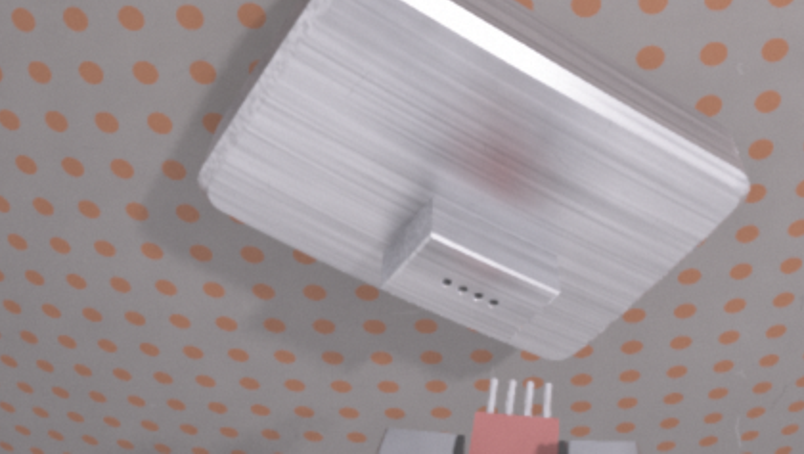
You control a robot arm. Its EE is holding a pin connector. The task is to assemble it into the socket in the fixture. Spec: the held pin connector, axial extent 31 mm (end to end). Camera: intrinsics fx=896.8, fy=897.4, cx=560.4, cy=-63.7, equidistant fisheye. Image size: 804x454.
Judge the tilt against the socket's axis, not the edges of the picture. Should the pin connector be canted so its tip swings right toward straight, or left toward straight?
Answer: Left
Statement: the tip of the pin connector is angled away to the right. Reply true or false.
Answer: true
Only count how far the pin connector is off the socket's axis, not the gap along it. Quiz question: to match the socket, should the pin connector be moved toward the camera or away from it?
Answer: Toward it
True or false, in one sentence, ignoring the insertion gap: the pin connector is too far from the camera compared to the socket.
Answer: True, it is too far from the camera.
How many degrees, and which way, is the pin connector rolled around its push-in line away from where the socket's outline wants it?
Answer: 33° counterclockwise.
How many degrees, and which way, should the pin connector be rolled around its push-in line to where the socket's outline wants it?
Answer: 33° clockwise.
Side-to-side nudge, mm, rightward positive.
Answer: -6.6 mm
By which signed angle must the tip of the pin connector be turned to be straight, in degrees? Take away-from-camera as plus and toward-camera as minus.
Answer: -7°
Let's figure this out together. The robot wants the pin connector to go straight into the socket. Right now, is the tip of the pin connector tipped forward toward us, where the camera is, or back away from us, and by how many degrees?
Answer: Back away from us, 7 degrees.
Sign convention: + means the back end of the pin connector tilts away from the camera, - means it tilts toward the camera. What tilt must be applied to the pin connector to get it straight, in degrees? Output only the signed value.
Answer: +7
